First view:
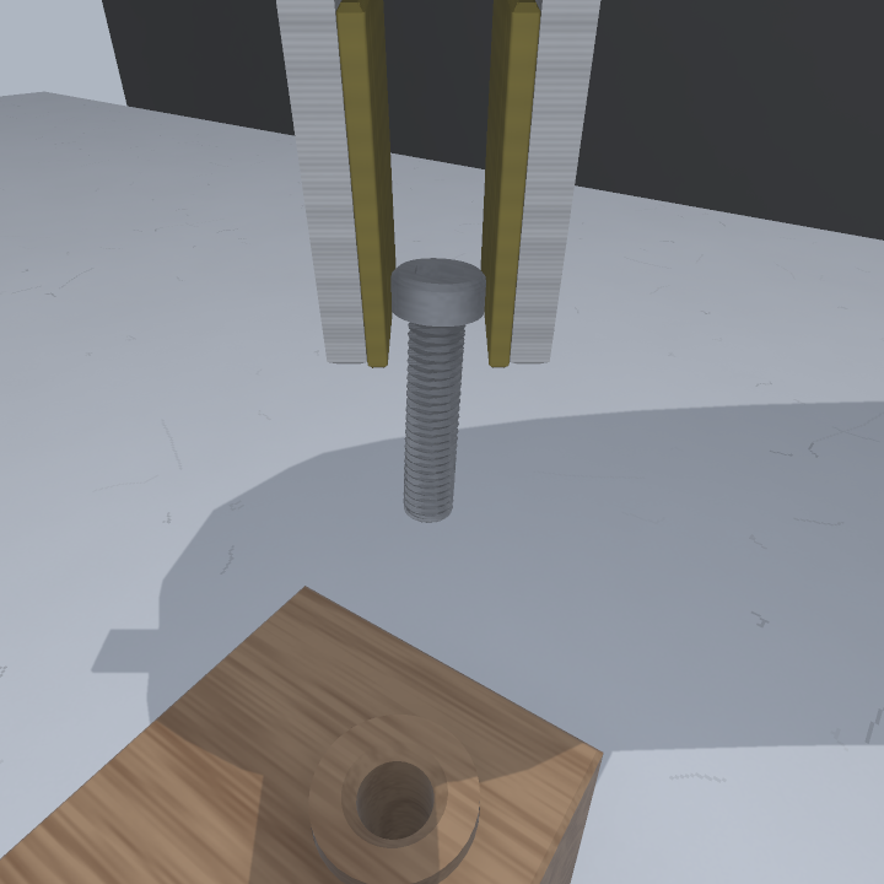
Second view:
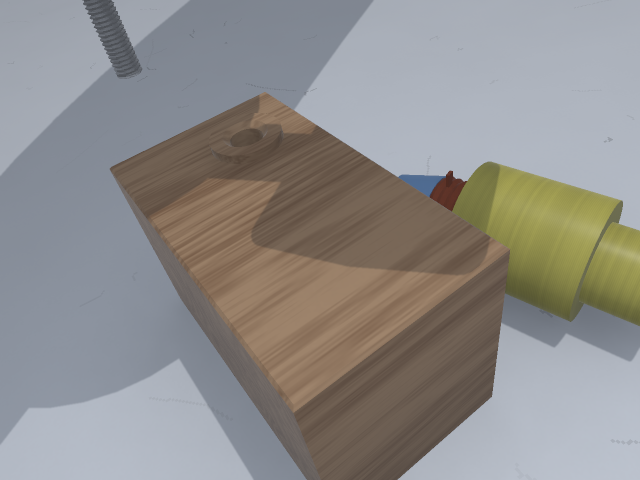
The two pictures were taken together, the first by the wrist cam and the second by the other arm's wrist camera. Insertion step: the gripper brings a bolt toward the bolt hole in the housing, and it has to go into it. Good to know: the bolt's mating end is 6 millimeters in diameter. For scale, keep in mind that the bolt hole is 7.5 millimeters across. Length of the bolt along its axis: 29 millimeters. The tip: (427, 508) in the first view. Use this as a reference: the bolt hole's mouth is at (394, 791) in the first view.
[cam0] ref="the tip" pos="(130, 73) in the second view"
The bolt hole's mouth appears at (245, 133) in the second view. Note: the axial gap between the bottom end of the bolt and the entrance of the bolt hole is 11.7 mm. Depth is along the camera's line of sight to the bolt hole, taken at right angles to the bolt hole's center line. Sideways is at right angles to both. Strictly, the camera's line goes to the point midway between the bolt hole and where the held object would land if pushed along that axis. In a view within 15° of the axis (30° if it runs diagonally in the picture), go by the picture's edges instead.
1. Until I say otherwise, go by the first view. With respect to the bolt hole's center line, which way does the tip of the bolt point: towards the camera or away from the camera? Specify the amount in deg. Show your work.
Tip at (427, 508)
20 mm back along its center line: (435, 354)
If it were straight, that would be at (426, 359)
The difference has a component of 4.4 px away from the camera
At about 4.52 px/mm, that's 4.4 / 4.52 = 1.0 mm
Its back end leans asin(1.0 / 20) = 3° that way, so its tip points towards the camera
So: Towards, 3°
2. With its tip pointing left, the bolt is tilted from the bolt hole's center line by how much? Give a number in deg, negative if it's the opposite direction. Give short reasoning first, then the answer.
Tip at (427, 508)
20 mm back along its center line: (435, 354)
If it were straight, that would be at (426, 359)
The difference has a component of 9.7 px right
At about 9.69 px/mm, that's 9.7 / 9.69 = 1.0 mm
Its back end leans asin(1.0 / 20) = 3° that way, so its tip points left
So: 3
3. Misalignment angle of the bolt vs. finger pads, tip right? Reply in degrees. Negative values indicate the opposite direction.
-3
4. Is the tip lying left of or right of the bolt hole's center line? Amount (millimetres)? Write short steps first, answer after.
Tip at (427, 508), bolt hole at (394, 791)
Gap along the axis ≈ 11.7 mm
Pushed straight in, it lands at (428, 577)
Its miss has a component of 40.0 px right
Scale that way ≈ 8.89 px/mm
Offset = 40.0 / 8.89 = 4.5 mm
So: Right, 4.5 mm
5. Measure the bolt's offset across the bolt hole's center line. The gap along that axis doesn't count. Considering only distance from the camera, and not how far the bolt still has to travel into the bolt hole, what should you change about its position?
Move it closer to the camera
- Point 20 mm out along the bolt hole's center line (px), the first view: (385, 658)
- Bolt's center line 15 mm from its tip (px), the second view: (100, 6)
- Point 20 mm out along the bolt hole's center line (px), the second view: (218, 47)
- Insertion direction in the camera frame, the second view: [0.15, 0.72, 0.68]
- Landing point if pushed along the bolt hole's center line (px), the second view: (150, 118)
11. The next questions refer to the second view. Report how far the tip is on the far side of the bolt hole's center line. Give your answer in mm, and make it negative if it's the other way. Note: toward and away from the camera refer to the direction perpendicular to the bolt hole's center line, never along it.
20.4
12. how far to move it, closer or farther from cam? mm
closer, 20.4 mm
